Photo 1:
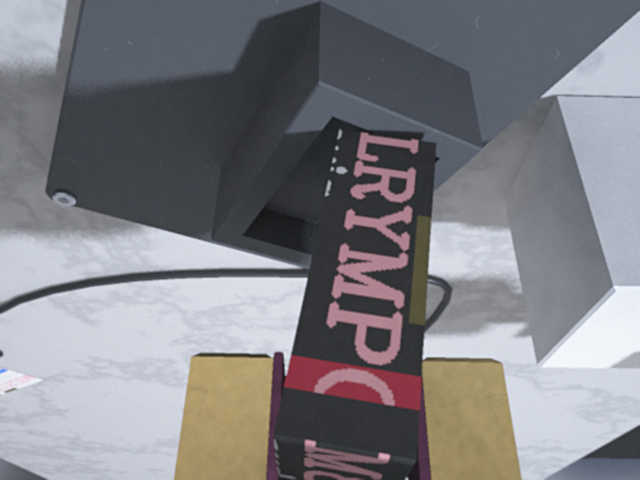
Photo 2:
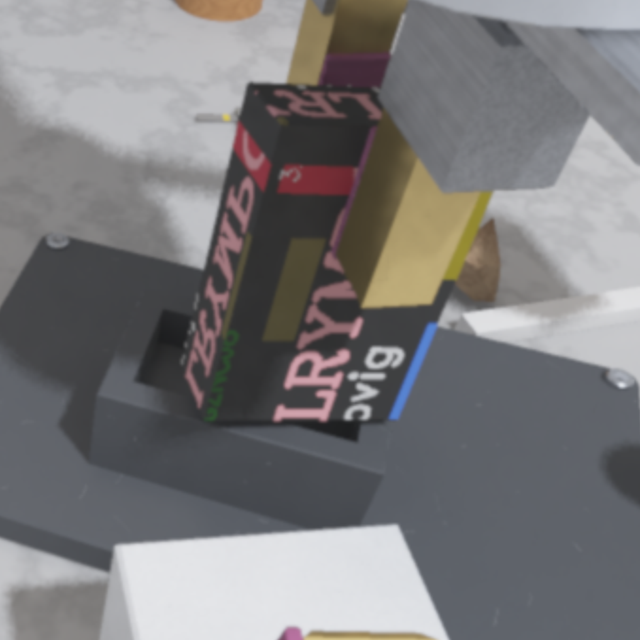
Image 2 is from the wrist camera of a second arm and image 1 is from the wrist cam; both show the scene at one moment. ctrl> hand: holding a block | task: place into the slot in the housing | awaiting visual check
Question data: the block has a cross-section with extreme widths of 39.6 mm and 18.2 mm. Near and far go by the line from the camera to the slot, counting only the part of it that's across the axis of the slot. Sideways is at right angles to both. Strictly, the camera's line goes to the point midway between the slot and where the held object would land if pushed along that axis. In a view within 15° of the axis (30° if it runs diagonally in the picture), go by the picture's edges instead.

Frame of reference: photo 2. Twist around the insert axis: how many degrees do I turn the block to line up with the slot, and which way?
26.4°, clockwise
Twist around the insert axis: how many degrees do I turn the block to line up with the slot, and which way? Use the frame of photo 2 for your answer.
26.4°, clockwise
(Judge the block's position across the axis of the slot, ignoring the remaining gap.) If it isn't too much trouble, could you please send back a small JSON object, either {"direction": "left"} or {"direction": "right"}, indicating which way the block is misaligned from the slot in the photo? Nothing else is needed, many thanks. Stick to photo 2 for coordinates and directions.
{"direction": "right"}
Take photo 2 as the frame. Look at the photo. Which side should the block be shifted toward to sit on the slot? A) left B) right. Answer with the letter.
A
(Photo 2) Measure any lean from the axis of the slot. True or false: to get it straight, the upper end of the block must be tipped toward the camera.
True
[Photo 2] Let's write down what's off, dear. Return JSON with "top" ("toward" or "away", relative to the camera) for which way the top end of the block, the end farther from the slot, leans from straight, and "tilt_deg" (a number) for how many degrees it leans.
{"top": "away", "tilt_deg": 10.1}
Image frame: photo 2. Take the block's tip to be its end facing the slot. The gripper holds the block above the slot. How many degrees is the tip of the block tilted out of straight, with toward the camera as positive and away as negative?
+10.1°
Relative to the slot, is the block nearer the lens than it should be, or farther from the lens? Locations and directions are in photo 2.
Nearer
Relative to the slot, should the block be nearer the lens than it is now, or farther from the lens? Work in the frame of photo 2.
Farther
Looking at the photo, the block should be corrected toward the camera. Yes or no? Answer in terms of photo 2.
No
